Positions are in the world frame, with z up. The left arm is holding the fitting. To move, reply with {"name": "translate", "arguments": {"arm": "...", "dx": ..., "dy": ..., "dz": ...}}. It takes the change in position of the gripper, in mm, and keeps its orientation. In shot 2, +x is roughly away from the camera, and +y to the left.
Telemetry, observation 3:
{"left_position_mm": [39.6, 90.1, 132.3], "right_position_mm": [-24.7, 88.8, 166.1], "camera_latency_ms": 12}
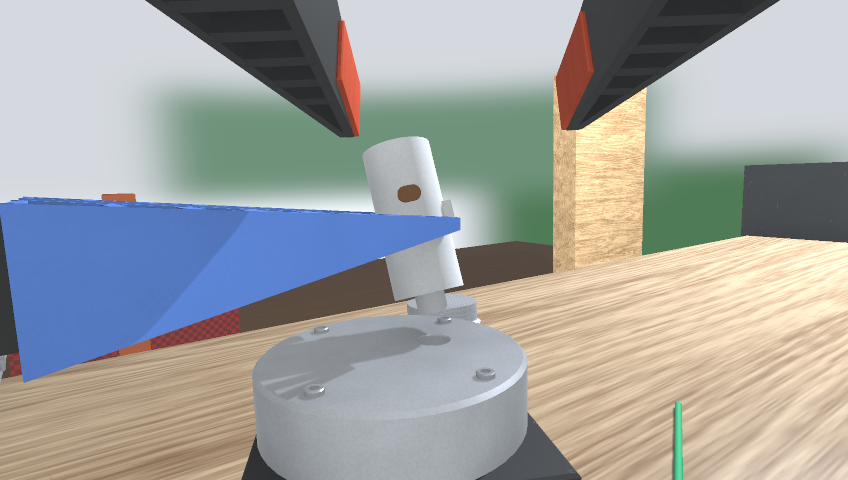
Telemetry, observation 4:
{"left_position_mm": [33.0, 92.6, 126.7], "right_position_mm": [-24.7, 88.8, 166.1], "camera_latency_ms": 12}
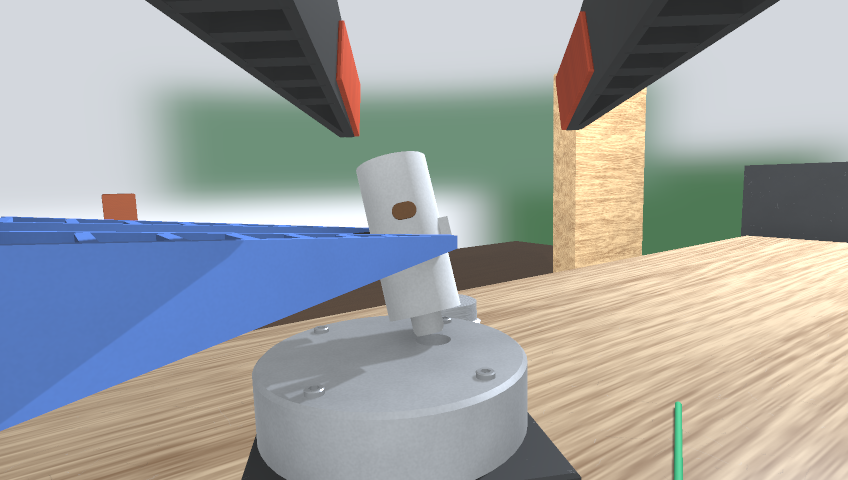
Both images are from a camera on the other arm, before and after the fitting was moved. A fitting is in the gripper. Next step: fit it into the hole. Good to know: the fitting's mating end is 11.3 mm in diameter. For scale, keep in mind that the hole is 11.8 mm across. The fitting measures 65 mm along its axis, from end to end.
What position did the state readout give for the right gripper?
[-24.7, 88.8, 166.1]
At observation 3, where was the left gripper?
[39.6, 90.1, 132.3]
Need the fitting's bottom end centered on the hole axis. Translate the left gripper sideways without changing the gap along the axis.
{"name": "translate", "arguments": {"arm": "left", "dx": -2.6, "dy": -0.8, "dz": 0.0}}
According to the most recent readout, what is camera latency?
12 ms
